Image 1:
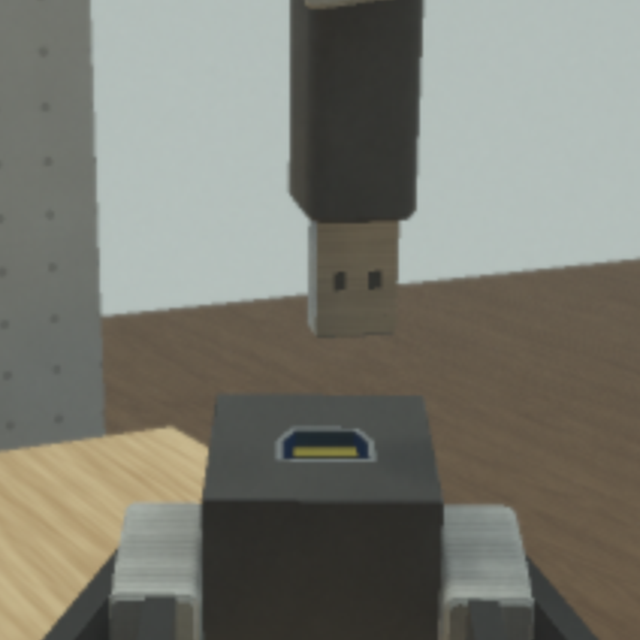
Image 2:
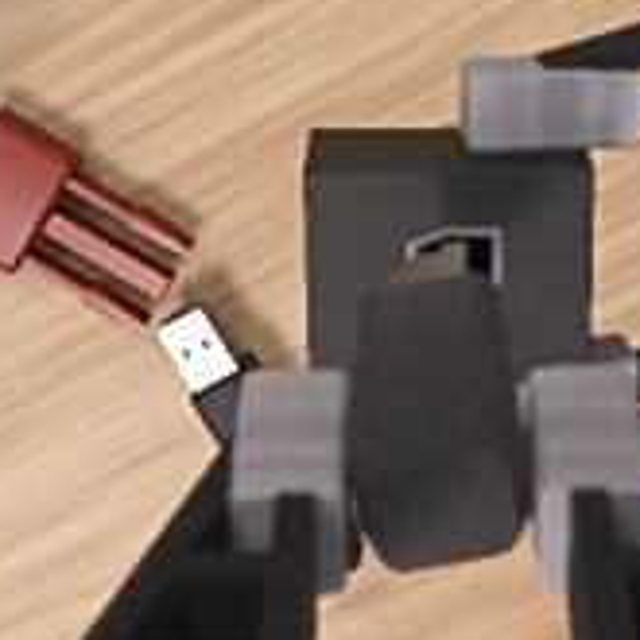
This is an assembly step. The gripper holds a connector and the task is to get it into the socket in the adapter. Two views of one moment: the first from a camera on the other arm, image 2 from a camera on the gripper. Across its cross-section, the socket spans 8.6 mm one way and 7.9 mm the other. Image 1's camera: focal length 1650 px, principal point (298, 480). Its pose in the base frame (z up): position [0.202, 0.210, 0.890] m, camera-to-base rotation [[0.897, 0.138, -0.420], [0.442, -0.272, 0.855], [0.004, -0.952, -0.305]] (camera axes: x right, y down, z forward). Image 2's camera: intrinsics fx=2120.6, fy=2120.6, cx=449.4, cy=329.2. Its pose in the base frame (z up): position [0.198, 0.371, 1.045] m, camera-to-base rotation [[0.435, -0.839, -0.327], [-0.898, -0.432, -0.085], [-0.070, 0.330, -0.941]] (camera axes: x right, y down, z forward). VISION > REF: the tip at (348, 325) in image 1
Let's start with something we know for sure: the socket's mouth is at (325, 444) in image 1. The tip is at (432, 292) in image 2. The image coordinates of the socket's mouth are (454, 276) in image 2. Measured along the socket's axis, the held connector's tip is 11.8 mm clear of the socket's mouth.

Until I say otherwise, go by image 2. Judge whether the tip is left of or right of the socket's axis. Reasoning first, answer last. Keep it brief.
Tip at (432, 292), socket at (454, 276)
Gap along the axis ≈ 11.8 mm
Pushed straight in, it lands at (430, 256)
Its miss has a component of 22.1 px left
Scale that way ≈ 9.97 px/mm
Offset = 22.1 / 9.97 = 2.2 mm
=> Left

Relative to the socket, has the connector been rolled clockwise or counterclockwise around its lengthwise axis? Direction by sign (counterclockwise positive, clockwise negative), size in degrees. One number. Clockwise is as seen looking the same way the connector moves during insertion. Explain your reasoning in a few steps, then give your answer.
Across its tip, its midline runs from (394, 300) to (470, 285)
Matched to the socket, that would run from (394, 293) to (471, 292)
So it's rolled about 11° counterclockwise
=> 11

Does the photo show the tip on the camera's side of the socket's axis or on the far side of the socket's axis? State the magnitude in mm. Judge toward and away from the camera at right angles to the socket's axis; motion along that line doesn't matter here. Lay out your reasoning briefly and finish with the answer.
Image 2: tip at (432, 292), socket at (454, 276)
Image 1: tip at (348, 325), socket at (325, 444)
Let g be the gap along the axis, d the offset away from image 2's camera, and s the offset to the right in image 2
s ≈ -2.2 mm
In image 2 it looks 1.4 mm out along the axis: 0.3 g + 0.95 d + 0.02 s = 1.4
In image 1 it looks 11.9 mm out along the axis: 0.93 g - 0.03 d - 0.37 s = 11.9
Solving: g = 11.8 mm, d = -2.2 mm
=> 2.2 mm to the camera's side

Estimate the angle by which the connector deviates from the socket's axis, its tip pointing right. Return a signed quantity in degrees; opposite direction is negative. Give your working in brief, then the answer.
Tip at (432, 292)
50 mm back along its center line: (442, 505)
If it were straight, that would be at (442, 505)
The difference has a component of 0.0 px right
At about 13.79 px/mm, that's 0.0 / 13.79 = 0.0 mm
Its rear end leans asin(0.0 / 50) = 0° that way
=> 0

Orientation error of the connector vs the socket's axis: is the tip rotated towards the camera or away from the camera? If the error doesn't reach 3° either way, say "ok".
ok
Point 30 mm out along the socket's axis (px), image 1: (330, 148)
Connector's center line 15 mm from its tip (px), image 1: (351, 176)
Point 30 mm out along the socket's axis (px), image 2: (462, 380)
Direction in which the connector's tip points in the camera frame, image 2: [-0.02, -0.32, 0.95]
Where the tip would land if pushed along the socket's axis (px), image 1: (345, 436)
